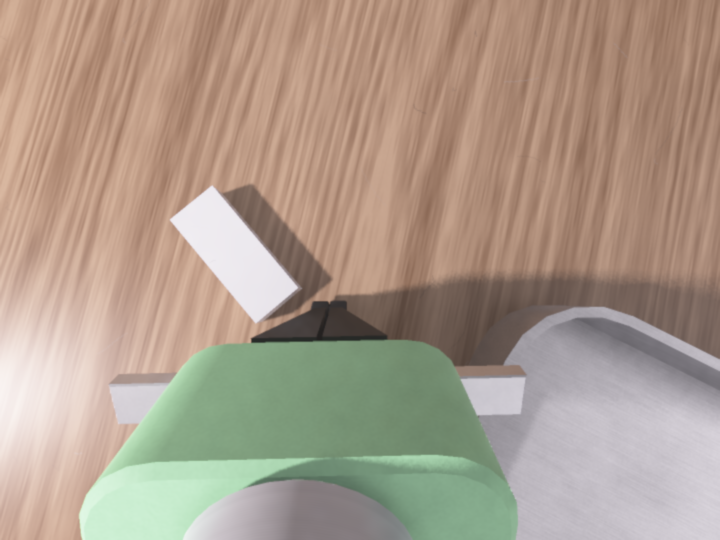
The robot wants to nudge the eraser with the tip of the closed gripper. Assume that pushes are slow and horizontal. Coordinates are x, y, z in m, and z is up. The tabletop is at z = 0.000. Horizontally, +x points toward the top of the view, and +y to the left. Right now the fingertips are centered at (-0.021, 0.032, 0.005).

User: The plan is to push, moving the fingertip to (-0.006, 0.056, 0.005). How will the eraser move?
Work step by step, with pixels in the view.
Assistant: The push goes from (330, 318) to (272, 280).
In the view, it goes mostly left.
The center of mass is at (238, 255).
The push's line passes through the center of mass.
Pushing left, through the center of mass, slides it with almost no turn.
Answer: It slides along with almost no turn.

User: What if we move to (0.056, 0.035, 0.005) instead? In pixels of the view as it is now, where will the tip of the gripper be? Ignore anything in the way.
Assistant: (324, 135)

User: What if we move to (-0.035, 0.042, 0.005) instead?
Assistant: (305, 352)
